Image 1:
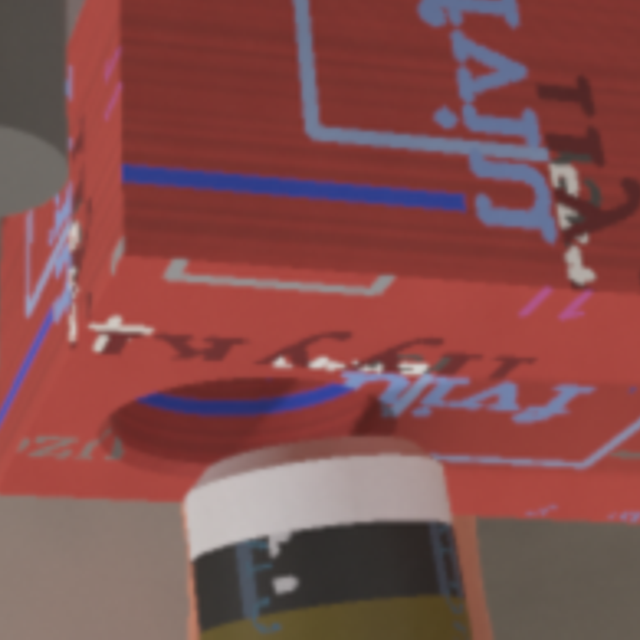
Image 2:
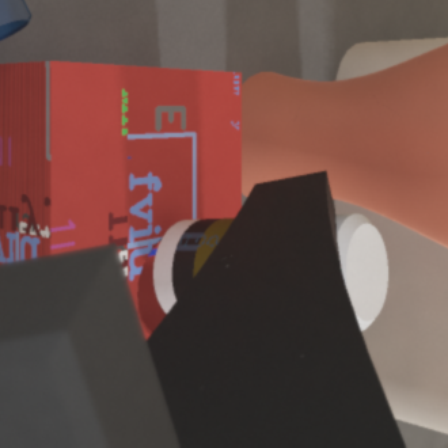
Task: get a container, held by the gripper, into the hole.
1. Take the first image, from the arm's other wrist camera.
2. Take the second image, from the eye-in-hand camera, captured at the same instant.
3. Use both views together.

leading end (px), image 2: (181, 270)
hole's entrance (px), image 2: (181, 284)
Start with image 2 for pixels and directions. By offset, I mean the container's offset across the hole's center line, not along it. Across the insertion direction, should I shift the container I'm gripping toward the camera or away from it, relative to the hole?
I should shift it away from the camera.
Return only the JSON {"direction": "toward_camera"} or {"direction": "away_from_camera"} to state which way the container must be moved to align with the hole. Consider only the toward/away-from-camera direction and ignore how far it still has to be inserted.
{"direction": "away_from_camera"}
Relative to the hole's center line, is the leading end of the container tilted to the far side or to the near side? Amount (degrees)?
4° to the near side
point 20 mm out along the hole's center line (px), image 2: (245, 298)
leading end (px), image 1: (310, 461)
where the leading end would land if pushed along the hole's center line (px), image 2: (170, 268)
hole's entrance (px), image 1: (246, 431)
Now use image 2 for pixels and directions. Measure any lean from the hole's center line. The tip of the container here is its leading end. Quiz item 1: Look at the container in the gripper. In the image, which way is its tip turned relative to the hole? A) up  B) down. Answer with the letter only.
B
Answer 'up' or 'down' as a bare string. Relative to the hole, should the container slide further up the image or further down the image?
down
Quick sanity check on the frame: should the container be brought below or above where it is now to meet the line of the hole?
Below
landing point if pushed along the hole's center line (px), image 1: (306, 421)
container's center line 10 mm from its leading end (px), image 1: (327, 581)
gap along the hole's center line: 0.0036 m
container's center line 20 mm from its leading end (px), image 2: (253, 270)
